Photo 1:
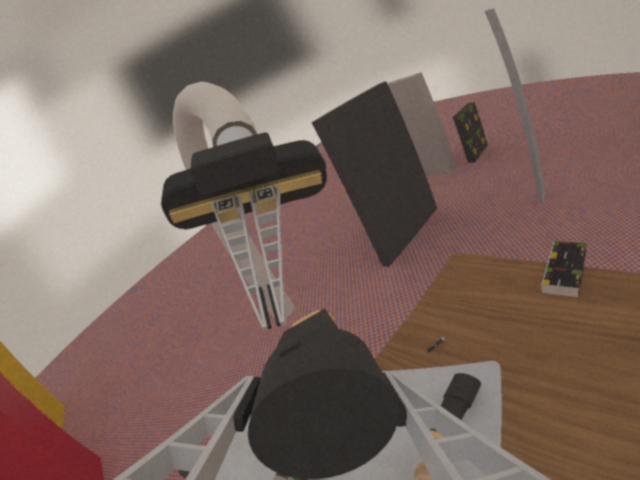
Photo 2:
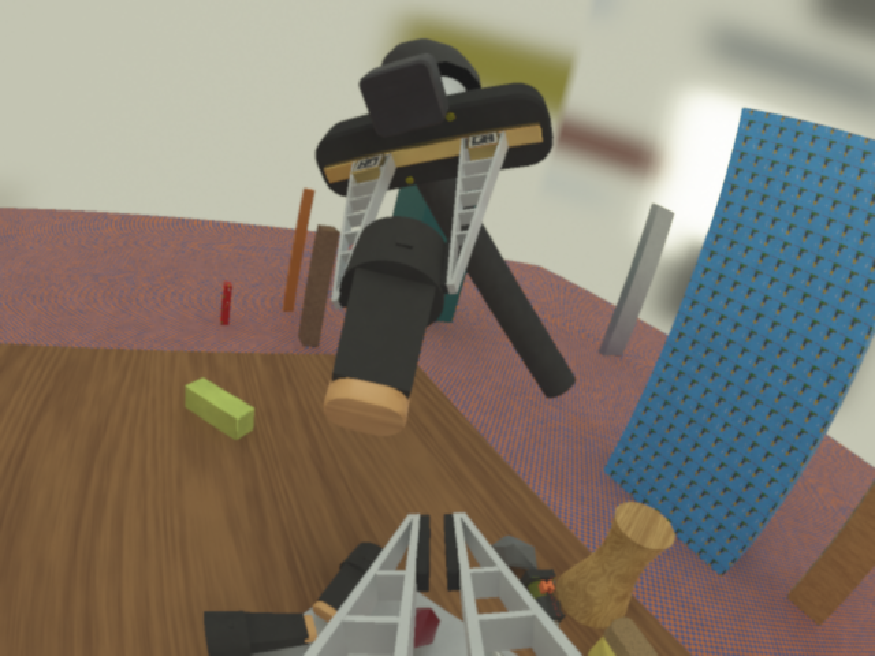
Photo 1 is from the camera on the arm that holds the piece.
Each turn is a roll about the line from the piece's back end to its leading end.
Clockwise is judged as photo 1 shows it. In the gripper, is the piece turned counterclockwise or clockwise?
Counterclockwise

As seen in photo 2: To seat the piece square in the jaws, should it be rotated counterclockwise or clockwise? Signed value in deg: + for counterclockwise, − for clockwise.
+29

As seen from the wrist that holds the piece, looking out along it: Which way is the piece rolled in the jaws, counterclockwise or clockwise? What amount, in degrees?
Counterclockwise, 29°

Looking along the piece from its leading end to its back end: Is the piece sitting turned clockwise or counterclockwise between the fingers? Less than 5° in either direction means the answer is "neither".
Clockwise
